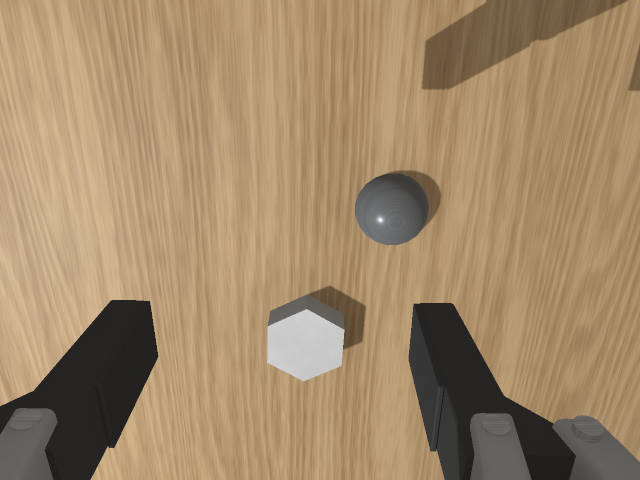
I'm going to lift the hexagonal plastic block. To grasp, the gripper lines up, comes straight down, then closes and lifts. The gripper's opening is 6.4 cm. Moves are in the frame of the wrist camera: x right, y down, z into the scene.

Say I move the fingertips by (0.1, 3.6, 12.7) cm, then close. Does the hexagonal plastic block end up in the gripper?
Yes

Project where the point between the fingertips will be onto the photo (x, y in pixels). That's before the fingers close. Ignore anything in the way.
(303, 358)

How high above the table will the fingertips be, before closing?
1.0 cm

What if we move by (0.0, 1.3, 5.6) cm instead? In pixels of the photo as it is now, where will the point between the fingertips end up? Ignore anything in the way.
(294, 338)

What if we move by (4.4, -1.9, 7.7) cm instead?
(405, 248)

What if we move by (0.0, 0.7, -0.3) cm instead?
(281, 359)

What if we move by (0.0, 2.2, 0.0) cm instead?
(282, 420)
